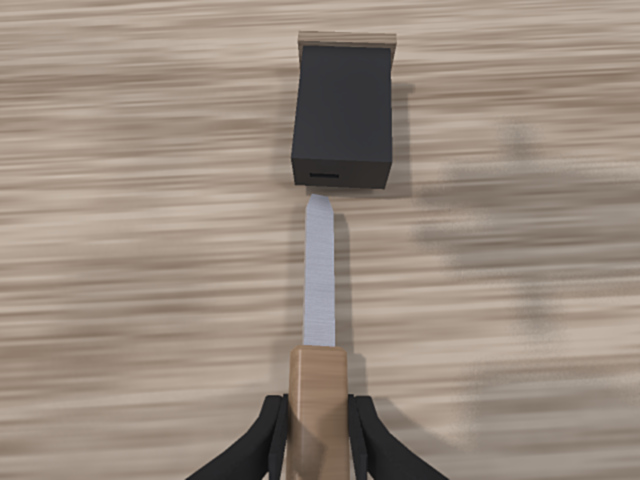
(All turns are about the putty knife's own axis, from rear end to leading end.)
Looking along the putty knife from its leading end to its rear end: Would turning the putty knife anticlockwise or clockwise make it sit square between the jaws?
Clockwise
